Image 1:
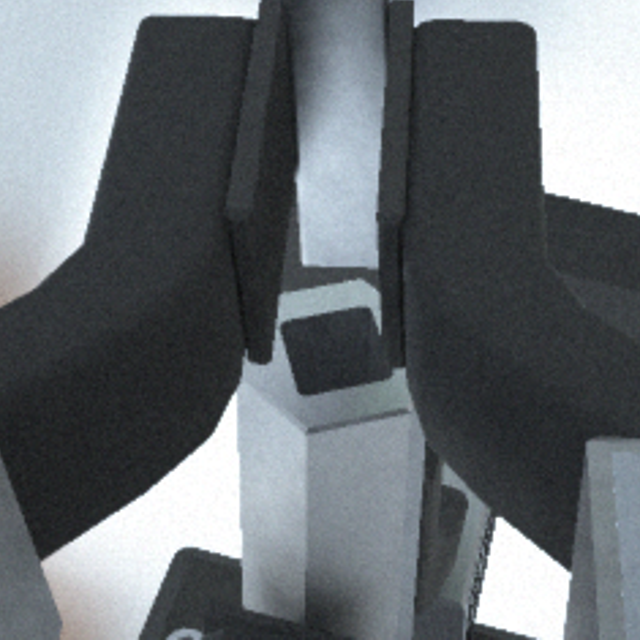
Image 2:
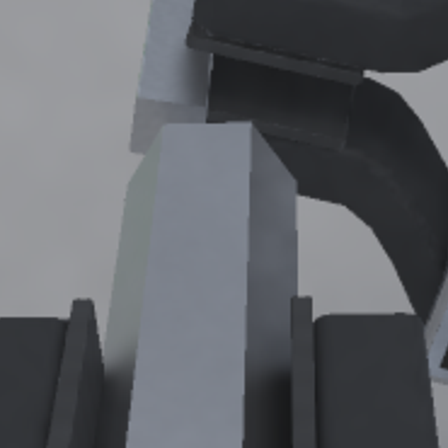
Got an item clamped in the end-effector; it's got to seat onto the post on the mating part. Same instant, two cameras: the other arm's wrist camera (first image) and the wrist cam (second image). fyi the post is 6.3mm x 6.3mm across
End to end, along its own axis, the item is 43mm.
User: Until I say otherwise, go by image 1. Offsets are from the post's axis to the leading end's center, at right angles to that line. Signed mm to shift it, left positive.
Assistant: -1.5 mm
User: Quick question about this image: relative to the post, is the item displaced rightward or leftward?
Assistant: It's displaced leftward.
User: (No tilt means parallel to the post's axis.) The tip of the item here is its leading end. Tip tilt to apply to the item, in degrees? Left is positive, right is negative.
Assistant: +3°
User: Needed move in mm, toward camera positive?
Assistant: -4.0 mm
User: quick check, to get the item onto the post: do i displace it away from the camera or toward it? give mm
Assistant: away from the camera, 4.0 mm
